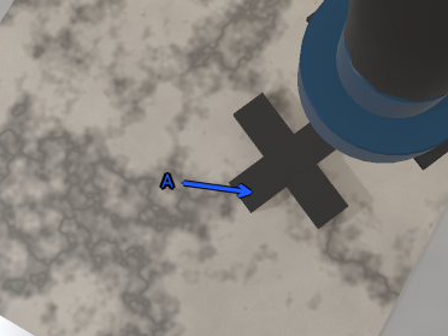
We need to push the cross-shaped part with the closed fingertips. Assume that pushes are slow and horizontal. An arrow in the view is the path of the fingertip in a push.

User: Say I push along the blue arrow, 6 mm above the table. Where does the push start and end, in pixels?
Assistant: From (184, 183) to (249, 192)

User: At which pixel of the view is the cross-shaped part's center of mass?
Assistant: (290, 160)

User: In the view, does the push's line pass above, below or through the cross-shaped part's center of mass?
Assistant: Below it

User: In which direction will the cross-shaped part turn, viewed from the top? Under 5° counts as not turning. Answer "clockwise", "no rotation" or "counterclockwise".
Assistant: counterclockwise
